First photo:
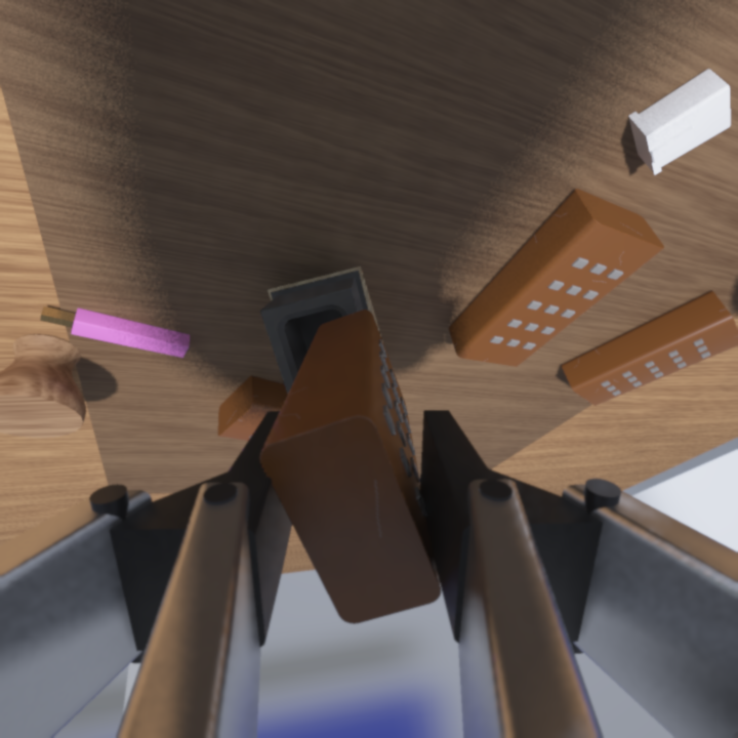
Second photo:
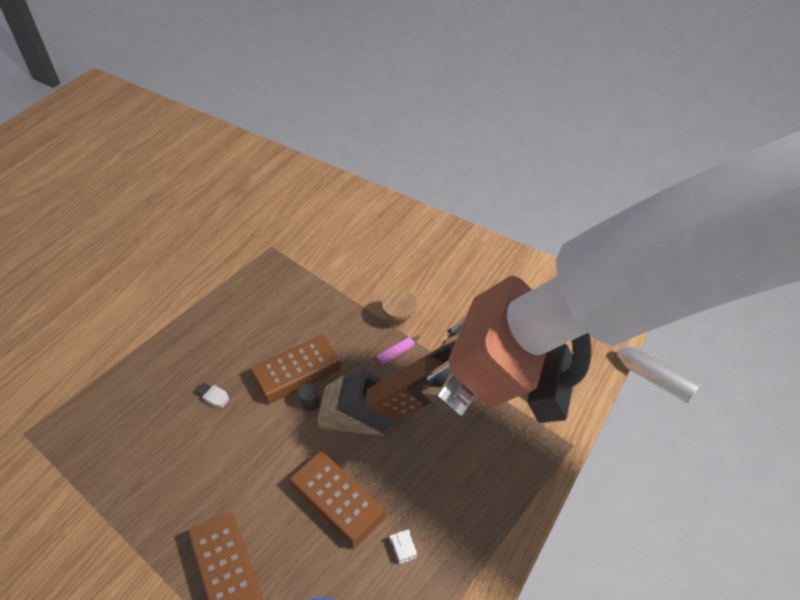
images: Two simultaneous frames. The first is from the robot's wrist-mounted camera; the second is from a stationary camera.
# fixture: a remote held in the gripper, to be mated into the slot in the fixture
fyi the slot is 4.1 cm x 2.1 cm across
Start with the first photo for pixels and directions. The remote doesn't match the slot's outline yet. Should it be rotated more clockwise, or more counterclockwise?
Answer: It should be rotated more clockwise.
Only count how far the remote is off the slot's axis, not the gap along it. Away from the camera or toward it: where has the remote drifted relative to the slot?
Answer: Toward it
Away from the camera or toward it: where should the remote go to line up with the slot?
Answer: Away from it
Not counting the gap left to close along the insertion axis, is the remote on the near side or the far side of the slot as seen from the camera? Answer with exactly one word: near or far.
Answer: near
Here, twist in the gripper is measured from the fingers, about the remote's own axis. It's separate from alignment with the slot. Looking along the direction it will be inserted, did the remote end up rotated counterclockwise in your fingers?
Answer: Yes
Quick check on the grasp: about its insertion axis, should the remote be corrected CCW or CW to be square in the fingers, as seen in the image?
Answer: CW
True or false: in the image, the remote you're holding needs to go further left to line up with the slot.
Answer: True
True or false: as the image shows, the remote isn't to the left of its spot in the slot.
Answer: True
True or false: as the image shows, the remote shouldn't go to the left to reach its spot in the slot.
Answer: False
